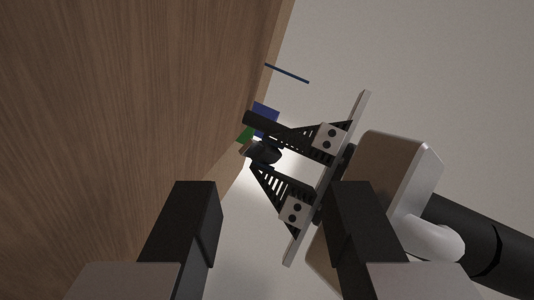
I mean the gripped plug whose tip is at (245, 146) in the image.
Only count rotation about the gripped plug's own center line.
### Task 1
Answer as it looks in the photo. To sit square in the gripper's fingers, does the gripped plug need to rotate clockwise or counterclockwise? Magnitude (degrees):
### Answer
Counterclockwise, 24°
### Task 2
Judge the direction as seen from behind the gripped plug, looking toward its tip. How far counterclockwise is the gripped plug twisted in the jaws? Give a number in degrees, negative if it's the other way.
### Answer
+24
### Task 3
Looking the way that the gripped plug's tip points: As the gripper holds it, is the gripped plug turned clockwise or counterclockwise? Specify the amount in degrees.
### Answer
Counterclockwise, 24°
